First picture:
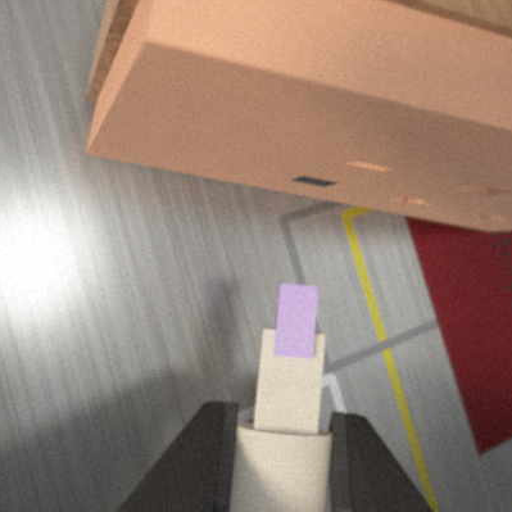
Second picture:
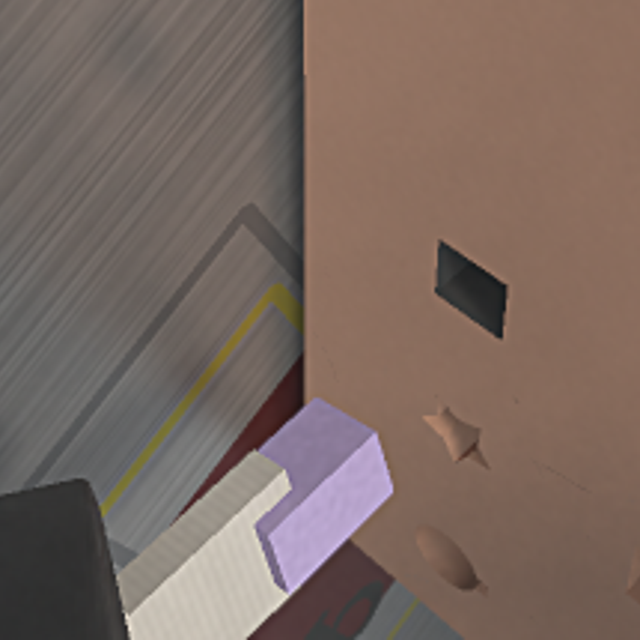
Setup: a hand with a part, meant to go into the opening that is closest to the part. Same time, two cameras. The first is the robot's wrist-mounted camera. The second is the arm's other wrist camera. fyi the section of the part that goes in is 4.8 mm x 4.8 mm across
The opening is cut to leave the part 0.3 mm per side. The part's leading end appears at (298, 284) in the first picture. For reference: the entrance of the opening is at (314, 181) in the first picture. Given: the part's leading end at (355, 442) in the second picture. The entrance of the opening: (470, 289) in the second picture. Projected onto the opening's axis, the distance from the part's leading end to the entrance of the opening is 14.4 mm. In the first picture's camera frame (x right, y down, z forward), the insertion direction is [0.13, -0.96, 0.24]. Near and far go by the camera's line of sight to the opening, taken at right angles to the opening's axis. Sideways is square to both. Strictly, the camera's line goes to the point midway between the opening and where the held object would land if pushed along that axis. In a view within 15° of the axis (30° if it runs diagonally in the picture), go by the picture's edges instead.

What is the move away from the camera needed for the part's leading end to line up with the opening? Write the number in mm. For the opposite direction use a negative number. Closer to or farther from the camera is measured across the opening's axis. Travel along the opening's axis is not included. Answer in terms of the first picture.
3.3
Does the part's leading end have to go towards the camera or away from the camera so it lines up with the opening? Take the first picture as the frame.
away
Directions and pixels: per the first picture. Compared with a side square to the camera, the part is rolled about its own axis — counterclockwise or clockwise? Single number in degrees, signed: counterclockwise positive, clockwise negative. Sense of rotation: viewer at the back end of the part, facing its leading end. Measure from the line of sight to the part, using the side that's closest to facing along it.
-5
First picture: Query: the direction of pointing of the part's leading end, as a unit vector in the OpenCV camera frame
[0.10, -0.97, 0.22]
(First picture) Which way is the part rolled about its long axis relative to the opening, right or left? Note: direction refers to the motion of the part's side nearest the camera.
left
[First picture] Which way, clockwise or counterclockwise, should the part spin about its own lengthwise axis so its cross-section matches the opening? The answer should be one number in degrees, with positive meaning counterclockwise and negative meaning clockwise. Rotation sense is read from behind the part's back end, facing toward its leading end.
-16
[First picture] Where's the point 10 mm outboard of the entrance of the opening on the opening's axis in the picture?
(304, 253)
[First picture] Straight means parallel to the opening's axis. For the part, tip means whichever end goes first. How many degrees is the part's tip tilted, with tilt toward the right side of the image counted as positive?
-2°
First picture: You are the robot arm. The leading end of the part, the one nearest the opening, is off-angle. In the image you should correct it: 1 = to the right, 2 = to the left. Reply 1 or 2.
1
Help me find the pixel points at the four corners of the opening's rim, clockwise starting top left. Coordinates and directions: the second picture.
(438, 238), (508, 286), (502, 341), (434, 293)
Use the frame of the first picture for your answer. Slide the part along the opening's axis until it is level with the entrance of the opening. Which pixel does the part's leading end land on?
(312, 177)
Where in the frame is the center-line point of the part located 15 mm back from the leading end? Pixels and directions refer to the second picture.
(169, 620)
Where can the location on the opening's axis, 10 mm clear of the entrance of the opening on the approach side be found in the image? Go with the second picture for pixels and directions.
(366, 383)
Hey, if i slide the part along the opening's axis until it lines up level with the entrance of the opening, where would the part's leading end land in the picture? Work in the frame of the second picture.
(509, 300)
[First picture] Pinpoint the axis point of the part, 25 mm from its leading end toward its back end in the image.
(279, 492)
